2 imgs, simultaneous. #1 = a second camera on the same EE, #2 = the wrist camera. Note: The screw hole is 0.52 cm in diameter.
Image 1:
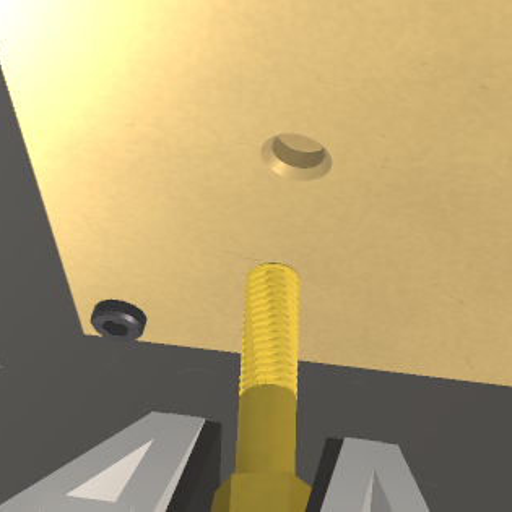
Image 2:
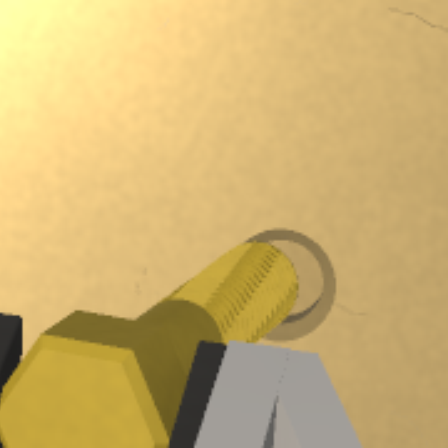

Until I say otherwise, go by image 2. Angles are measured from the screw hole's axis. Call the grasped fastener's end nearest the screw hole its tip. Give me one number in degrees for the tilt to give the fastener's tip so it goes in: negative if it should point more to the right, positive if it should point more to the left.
+11°
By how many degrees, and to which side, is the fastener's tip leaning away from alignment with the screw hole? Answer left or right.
11 degrees, right
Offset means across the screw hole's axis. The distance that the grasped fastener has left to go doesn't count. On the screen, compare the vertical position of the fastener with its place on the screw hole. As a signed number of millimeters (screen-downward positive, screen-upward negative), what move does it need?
+3.1 mm
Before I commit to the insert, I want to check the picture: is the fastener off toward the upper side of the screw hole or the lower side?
It's off toward the upper side in the picture.
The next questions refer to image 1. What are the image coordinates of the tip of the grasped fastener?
(272, 277)
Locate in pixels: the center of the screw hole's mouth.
(296, 157)
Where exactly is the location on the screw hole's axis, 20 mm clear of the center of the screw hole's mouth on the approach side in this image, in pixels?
(248, 331)
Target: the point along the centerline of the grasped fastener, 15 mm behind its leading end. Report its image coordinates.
(267, 420)
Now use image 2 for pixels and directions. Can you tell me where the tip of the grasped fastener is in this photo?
(258, 283)
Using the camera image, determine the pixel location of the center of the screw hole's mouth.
(280, 285)
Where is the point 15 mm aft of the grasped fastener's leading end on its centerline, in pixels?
(165, 356)
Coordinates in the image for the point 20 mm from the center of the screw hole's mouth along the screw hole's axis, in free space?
(237, 375)
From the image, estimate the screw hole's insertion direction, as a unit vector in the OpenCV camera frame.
[0.04, 0.00, 1.00]
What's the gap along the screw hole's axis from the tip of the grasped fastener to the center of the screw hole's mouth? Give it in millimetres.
12.1 mm
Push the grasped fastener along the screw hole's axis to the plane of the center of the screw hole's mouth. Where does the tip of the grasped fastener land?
(282, 236)
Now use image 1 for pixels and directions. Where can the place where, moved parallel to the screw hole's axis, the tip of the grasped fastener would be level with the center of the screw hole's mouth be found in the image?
(299, 177)
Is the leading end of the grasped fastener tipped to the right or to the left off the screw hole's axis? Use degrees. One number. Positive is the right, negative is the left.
-10
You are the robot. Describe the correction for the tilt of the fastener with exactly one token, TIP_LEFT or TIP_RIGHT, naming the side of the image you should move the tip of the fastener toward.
TIP_RIGHT
